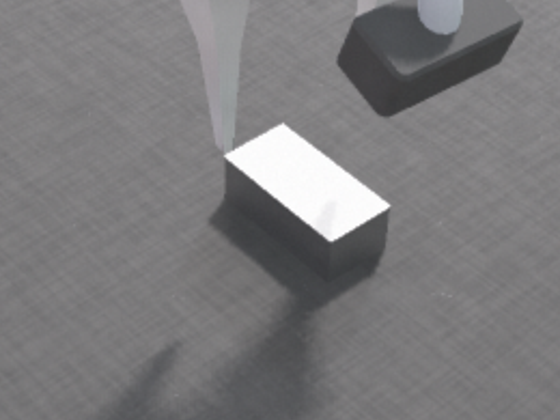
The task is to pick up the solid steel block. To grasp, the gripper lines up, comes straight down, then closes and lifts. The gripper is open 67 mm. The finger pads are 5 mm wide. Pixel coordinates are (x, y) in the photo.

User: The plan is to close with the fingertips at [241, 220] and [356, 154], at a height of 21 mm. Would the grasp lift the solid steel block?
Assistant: Yes.
